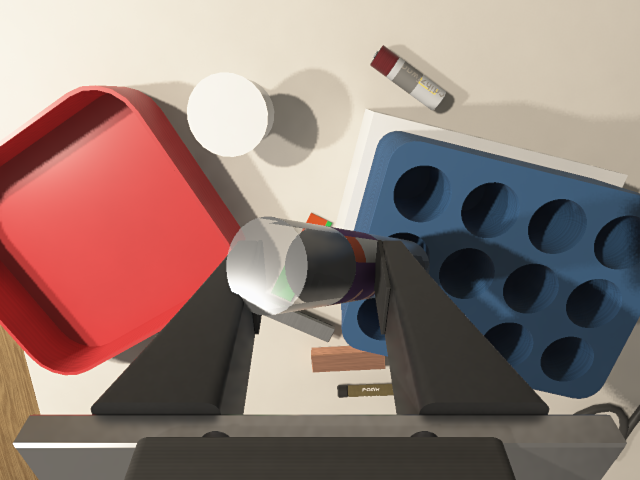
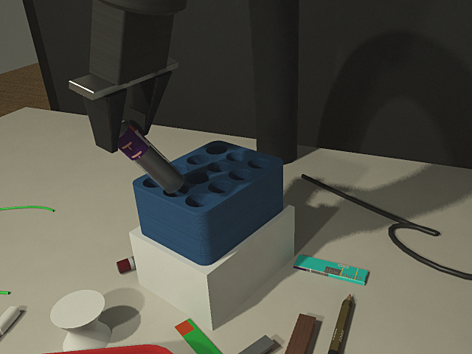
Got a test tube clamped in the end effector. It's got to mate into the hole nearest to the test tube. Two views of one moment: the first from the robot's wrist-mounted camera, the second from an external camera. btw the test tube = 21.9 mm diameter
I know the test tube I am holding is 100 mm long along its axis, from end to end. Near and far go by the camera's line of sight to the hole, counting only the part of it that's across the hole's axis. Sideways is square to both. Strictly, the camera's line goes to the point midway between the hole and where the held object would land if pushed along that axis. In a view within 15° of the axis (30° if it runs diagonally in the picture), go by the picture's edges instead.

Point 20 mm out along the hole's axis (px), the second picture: (173, 171)
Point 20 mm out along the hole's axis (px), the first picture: (409, 276)
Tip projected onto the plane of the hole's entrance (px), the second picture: (176, 190)
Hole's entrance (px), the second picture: (176, 190)
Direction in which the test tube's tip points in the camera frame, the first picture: [0.48, 0.05, 0.88]
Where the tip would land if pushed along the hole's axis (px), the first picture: (402, 260)
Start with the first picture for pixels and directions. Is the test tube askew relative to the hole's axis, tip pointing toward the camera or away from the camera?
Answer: Away
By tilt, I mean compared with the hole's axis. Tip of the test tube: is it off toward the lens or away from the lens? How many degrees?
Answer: Away from the lens, 30°
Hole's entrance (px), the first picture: (402, 258)
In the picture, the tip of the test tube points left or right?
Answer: right
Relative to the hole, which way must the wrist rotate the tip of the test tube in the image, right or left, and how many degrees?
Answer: Left, 16 degrees
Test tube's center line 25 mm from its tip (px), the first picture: (383, 266)
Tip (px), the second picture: (176, 184)
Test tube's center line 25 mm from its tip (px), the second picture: (158, 168)
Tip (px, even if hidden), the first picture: (404, 266)
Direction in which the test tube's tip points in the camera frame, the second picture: [0.53, 0.59, 0.60]
